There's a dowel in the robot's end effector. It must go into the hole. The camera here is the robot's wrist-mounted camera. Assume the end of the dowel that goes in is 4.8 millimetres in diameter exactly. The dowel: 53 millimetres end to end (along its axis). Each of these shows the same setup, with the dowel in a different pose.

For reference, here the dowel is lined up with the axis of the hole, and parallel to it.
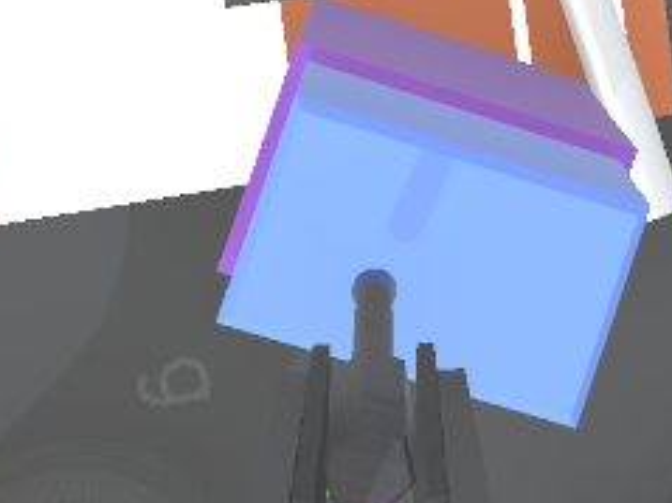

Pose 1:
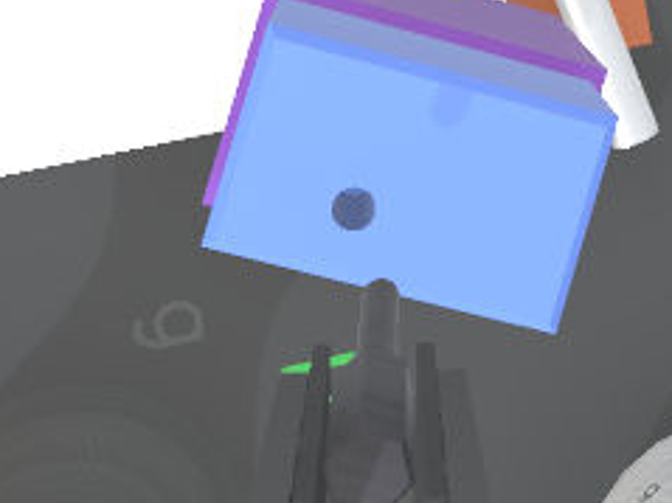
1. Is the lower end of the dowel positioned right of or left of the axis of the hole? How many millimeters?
3.6 mm right
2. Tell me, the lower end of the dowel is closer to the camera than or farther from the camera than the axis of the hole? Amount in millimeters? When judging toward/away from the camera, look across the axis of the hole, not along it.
8.4 mm farther
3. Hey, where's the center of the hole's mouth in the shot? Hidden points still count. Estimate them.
(353, 209)
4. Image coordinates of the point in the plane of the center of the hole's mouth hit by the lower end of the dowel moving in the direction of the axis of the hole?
(380, 269)

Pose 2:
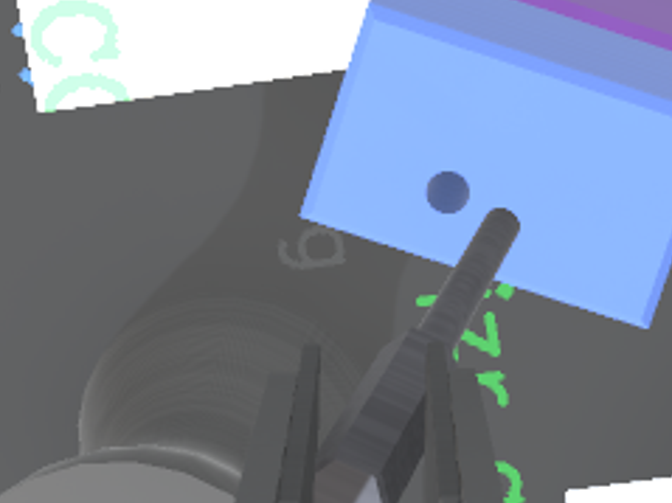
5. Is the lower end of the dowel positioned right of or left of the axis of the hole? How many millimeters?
7.9 mm right
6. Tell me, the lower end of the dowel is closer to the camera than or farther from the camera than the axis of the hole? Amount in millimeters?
2.2 mm closer
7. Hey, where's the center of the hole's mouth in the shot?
(447, 192)
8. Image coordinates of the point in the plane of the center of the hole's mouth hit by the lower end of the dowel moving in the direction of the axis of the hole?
(508, 191)

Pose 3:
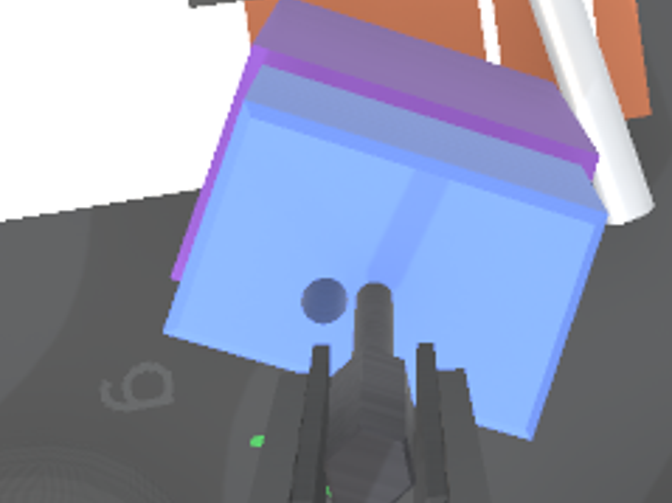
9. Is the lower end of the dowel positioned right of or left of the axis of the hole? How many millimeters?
6.3 mm right
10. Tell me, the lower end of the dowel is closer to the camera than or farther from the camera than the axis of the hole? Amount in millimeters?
0.8 mm closer
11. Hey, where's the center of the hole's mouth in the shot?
(324, 300)
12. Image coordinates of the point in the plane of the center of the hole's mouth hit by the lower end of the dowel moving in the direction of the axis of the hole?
(374, 296)

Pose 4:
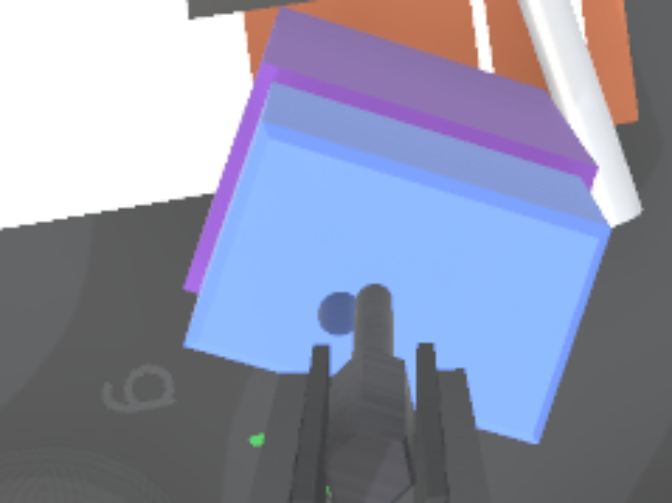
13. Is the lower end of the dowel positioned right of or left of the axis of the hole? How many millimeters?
4.4 mm right
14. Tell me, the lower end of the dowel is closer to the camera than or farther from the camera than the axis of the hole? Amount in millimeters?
4.2 mm closer
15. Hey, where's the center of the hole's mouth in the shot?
(340, 313)
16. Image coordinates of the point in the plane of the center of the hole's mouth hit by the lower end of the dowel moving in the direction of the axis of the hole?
(372, 280)

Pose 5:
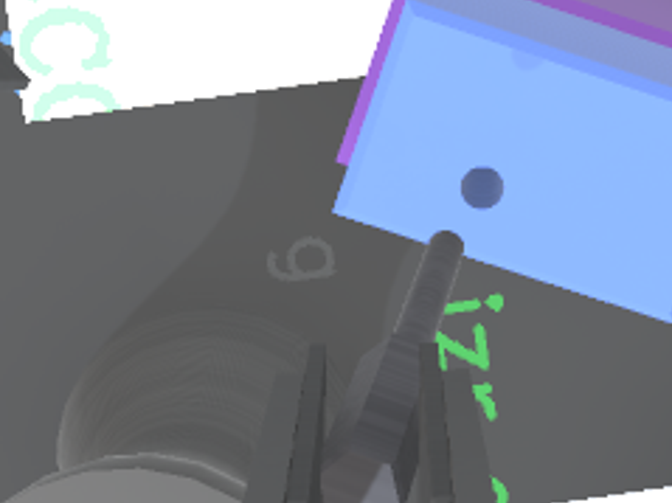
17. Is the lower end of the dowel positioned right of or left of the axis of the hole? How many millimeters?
3.9 mm left
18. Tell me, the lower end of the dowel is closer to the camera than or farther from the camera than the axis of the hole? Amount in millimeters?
4.2 mm farther
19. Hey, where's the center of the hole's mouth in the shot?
(482, 187)
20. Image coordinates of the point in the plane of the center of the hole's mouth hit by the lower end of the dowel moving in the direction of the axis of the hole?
(450, 215)

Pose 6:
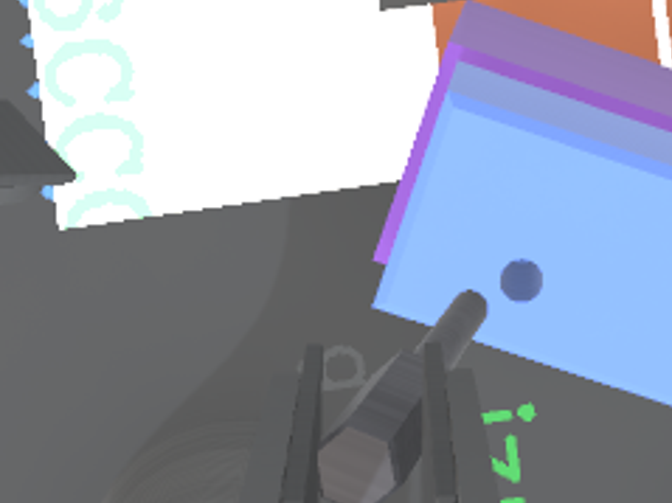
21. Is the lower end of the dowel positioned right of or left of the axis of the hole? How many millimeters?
6.5 mm left
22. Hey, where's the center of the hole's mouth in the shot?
(521, 280)
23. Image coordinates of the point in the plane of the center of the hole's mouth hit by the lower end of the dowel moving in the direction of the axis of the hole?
(474, 279)

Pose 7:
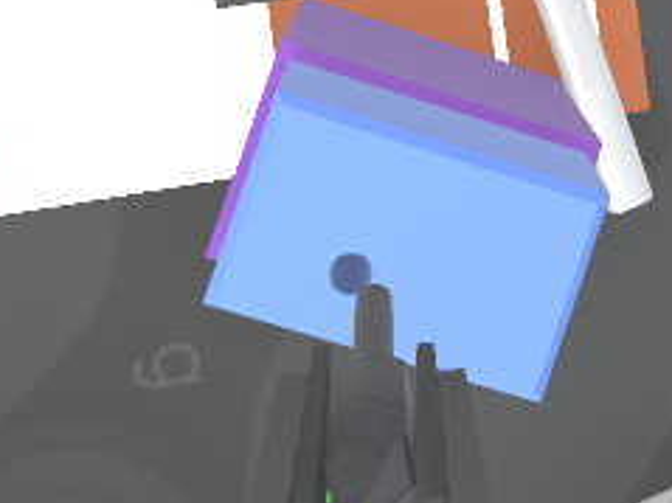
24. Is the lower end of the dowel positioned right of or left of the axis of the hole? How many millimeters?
3.3 mm right
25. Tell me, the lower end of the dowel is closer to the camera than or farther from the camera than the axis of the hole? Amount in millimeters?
2.0 mm closer
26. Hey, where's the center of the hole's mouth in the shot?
(350, 273)
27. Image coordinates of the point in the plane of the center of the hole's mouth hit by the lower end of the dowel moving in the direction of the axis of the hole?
(375, 259)
